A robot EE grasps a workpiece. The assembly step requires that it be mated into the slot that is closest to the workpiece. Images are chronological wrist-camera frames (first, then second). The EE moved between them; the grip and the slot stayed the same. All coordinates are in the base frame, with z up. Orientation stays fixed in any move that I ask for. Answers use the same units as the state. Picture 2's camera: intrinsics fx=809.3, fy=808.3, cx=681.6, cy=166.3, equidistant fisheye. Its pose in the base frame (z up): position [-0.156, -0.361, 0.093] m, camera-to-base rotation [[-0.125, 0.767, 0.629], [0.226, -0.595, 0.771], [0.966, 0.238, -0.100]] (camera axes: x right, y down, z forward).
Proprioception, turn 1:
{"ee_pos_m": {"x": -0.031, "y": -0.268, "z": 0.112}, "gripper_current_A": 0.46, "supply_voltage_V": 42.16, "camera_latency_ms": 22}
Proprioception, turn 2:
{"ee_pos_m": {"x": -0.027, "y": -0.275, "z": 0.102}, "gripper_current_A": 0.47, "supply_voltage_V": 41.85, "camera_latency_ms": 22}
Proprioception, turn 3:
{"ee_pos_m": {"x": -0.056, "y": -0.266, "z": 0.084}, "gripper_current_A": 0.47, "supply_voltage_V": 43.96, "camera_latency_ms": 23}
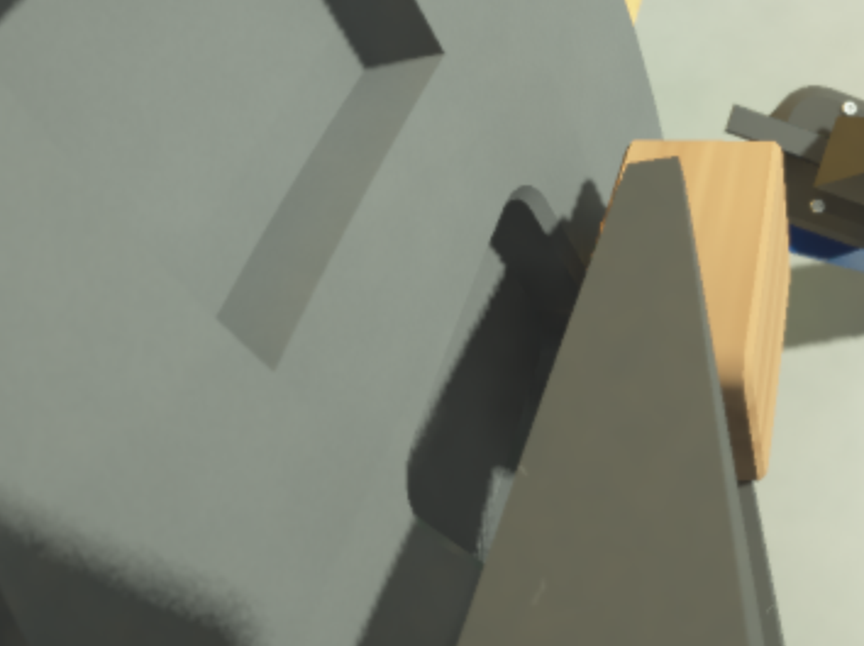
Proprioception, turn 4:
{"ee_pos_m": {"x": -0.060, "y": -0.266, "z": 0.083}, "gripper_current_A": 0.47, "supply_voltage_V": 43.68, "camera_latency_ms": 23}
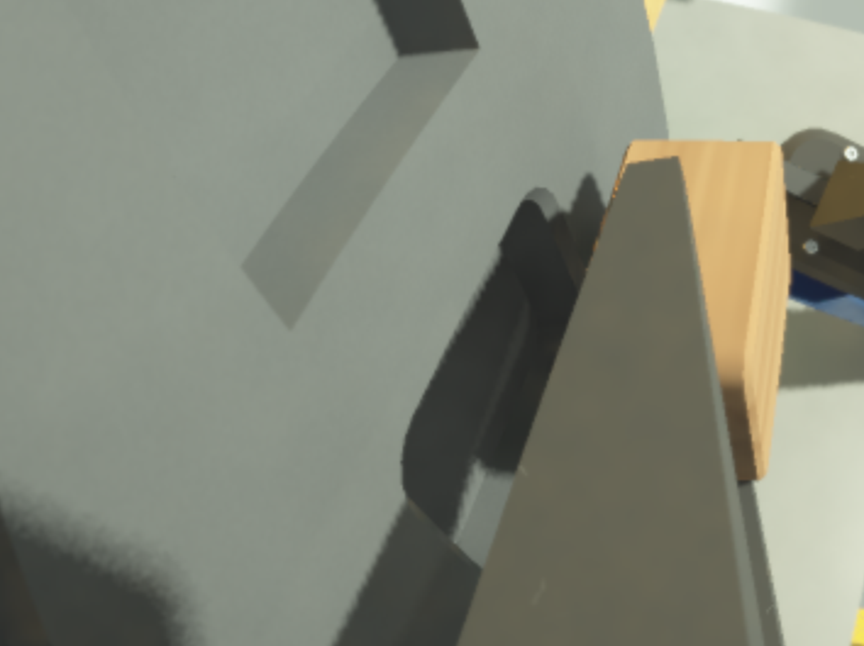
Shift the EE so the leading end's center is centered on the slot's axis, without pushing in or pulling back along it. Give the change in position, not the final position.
{"x": 0.002, "y": -0.019, "z": 0.000}
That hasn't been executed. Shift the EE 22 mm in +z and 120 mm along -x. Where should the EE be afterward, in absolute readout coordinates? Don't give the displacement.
{"x": -0.180, "y": -0.266, "z": 0.105}
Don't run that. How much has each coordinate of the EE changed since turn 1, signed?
{"x": -0.029, "y": 0.002, "z": -0.029}
